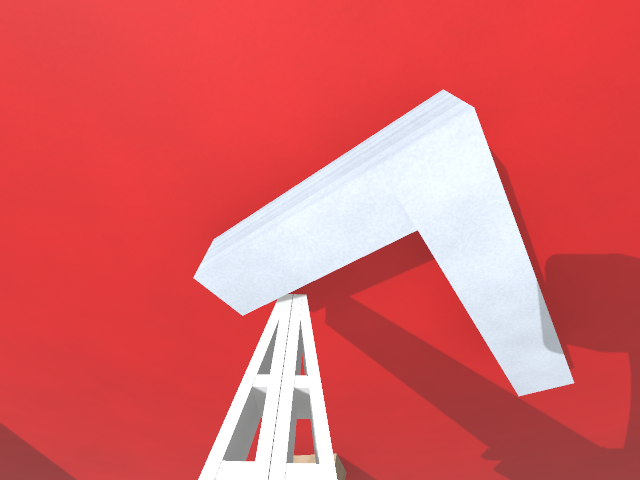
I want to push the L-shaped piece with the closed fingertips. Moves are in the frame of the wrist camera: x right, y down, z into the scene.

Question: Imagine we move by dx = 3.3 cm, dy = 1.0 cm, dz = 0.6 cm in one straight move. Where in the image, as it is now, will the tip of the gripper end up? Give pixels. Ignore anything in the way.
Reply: [385, 333]

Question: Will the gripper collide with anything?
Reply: No

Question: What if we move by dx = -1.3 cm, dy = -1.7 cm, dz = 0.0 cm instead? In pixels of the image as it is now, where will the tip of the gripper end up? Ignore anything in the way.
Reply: [257, 261]

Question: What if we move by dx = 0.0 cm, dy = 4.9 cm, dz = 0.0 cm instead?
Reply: [294, 452]
